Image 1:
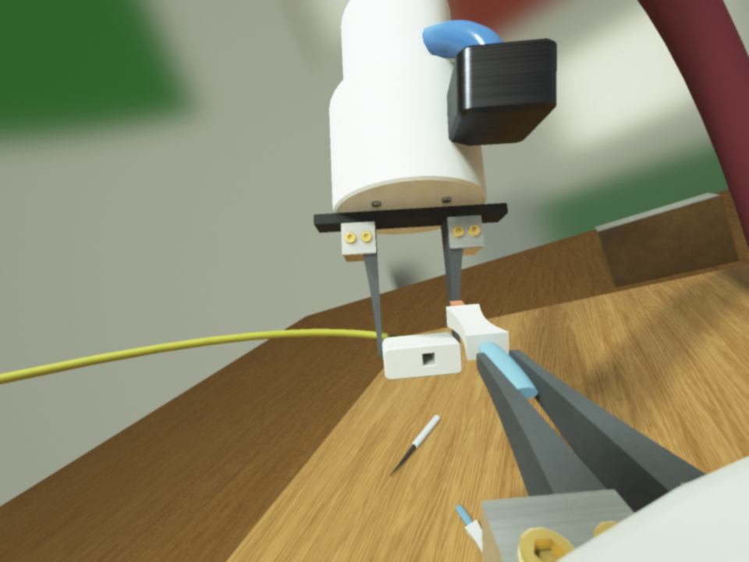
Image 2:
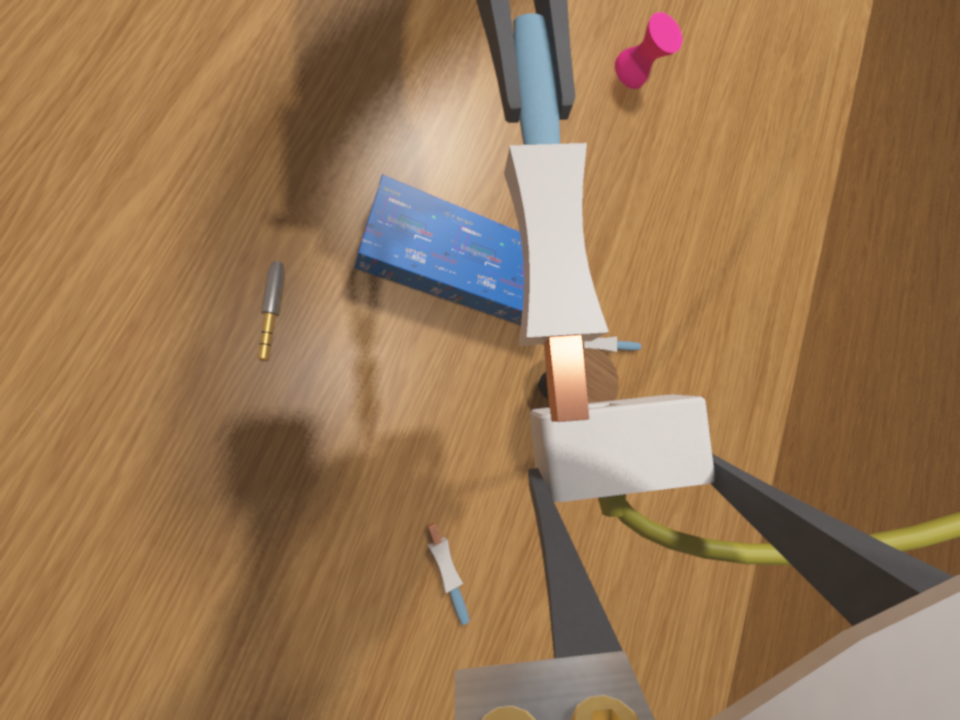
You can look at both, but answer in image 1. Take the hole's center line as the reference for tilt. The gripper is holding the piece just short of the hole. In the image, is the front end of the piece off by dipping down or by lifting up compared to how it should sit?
up
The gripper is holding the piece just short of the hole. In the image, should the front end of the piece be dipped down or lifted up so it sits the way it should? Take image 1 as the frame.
down
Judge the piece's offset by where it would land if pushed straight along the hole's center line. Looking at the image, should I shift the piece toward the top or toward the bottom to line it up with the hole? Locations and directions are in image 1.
Shift it toward the bottom of the image.
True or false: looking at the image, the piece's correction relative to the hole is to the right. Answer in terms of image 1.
False
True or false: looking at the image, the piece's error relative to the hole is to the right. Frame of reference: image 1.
True
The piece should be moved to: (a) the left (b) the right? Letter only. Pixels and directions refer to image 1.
a
